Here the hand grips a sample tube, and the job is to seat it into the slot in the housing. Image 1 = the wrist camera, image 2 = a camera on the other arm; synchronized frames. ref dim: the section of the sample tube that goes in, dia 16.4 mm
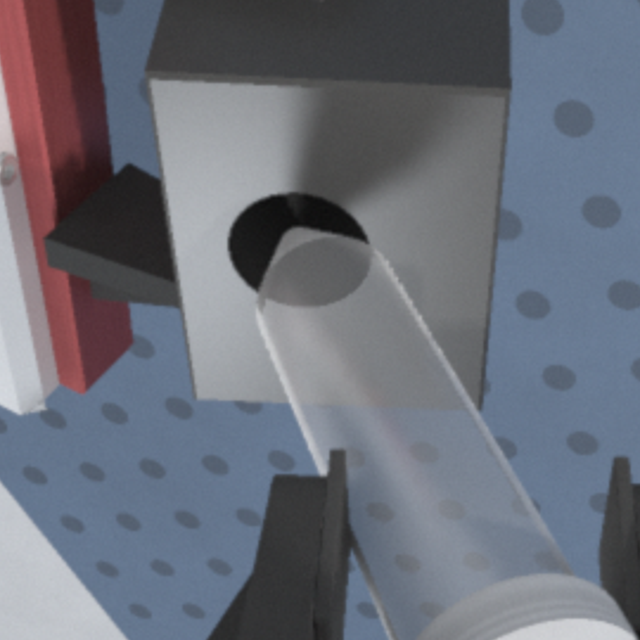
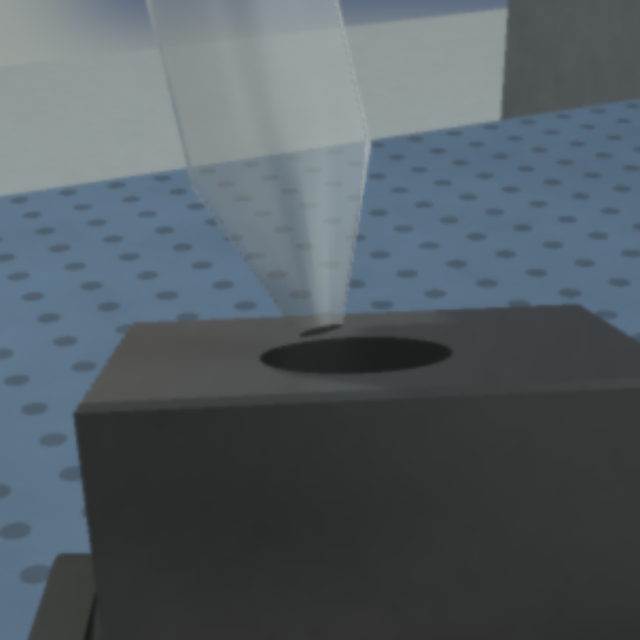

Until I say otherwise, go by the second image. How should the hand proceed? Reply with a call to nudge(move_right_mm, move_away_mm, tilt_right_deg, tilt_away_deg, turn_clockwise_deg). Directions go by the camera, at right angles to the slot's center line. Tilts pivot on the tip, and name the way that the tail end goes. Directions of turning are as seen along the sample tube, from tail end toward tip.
nudge(3.1, 0.0, 11, -19, 0)
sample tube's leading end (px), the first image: (297, 243)
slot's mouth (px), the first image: (299, 252)
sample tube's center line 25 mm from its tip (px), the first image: (352, 352)
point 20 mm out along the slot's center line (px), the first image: (284, 366)
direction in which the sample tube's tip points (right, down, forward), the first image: [-0.31, -0.63, 0.71]
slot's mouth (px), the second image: (355, 354)
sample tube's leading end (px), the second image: (320, 330)
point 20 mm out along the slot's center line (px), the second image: (348, 114)
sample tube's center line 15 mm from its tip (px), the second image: (280, 163)
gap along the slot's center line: 2.2 mm
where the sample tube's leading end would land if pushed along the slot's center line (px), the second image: (321, 355)
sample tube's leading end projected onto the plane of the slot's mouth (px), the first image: (299, 231)
